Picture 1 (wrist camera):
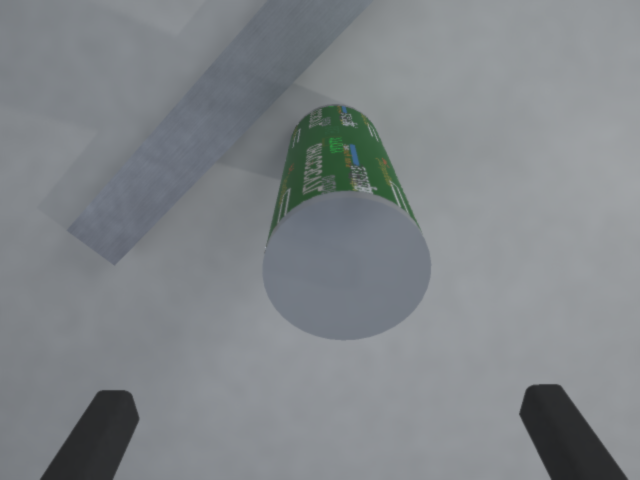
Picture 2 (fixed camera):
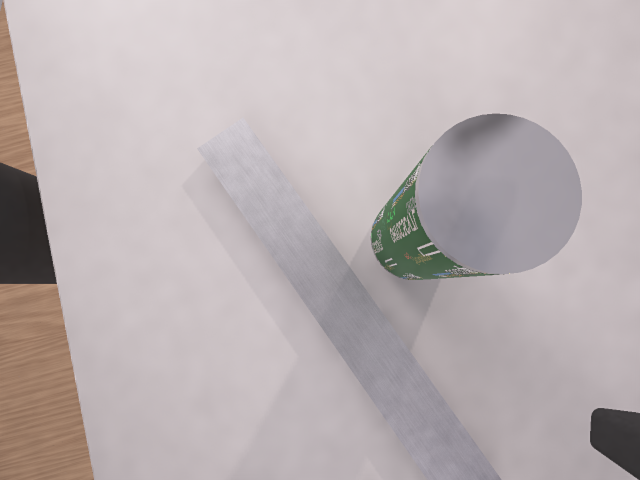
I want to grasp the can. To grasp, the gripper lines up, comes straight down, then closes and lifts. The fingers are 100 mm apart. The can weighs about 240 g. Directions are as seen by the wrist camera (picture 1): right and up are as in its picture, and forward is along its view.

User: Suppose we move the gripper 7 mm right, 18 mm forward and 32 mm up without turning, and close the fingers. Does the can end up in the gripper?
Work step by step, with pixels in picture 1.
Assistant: Open fingertips: [184, 279] and [517, 273]
Their height above the table: 140 mm
Way in: clear.
Between the pads: nothing. They close 6 mm short of it.
Answer: No.
